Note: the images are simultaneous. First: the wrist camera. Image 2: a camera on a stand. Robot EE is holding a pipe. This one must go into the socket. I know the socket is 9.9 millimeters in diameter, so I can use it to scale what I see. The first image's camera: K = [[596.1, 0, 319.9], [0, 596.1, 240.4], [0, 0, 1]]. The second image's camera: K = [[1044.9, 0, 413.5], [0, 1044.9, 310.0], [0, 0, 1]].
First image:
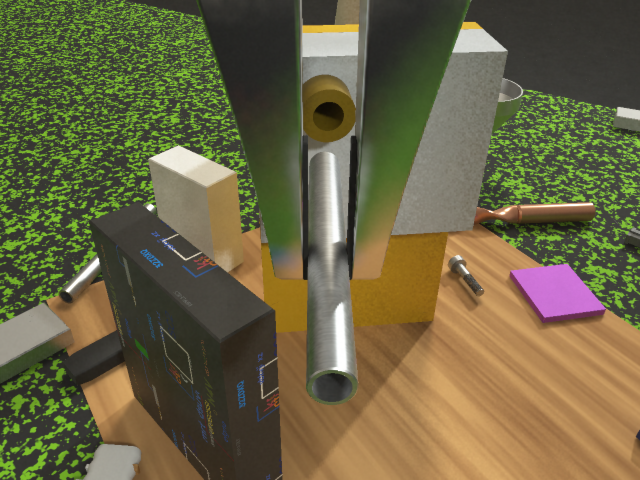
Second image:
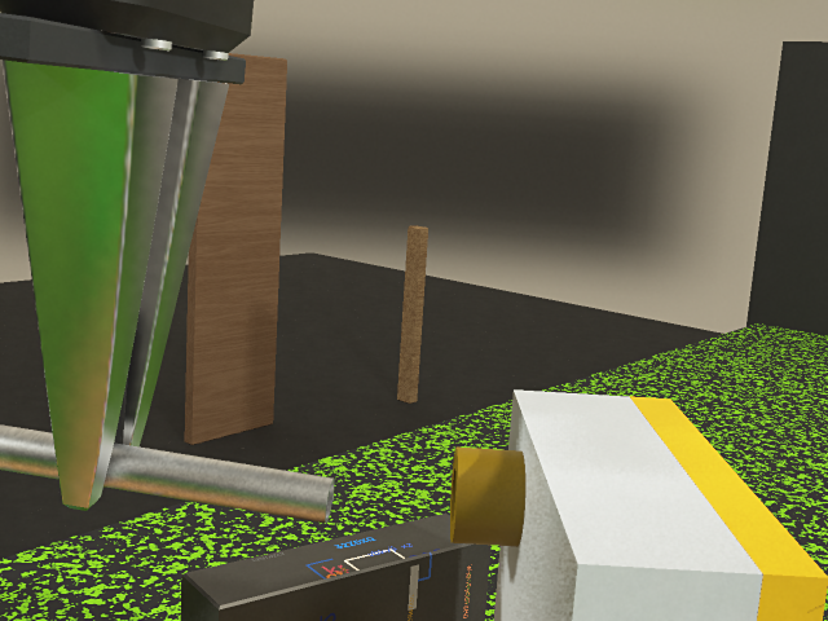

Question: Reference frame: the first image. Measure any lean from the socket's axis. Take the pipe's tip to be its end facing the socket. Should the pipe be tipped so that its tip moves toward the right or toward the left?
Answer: Its tip should move toward the left.

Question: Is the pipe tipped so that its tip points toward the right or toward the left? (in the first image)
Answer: Its tip points toward the right.

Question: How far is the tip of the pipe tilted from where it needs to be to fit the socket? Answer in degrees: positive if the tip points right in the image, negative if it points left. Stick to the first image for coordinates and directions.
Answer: +5°

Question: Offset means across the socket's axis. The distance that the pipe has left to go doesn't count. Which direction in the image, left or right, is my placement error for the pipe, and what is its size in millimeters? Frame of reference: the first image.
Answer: Left, 5.2 mm

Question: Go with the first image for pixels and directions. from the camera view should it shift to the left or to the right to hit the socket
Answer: to the right

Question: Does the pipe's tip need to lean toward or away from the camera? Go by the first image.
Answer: It needs to lean toward the camera.

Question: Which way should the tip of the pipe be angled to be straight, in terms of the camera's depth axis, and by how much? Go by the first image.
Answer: Toward the camera, 5°

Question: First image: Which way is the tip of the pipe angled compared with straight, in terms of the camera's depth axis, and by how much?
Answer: Away from the camera, 5°

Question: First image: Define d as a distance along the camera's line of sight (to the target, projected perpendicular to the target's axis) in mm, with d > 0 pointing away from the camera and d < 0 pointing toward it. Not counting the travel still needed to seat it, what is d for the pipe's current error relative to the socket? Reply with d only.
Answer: 3.1
